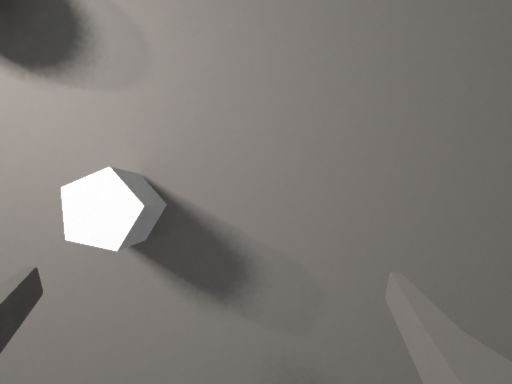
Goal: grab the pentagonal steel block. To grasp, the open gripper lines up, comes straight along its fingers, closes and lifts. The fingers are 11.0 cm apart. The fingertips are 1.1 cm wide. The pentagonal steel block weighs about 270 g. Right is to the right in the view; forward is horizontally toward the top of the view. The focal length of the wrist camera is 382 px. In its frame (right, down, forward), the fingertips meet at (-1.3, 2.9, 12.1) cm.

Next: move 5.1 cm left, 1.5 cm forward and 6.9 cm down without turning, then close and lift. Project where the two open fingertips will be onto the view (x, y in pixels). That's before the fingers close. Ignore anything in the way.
(12, 219) and (235, 223)

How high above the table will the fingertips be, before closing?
0.8 cm

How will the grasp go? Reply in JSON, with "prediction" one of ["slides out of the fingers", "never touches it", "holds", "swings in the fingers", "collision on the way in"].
{"prediction": "holds"}

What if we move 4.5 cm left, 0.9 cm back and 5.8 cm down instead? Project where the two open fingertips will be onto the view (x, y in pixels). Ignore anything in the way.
(9, 272) and (247, 276)

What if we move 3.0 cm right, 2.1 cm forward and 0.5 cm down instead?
(140, 212) and (468, 218)
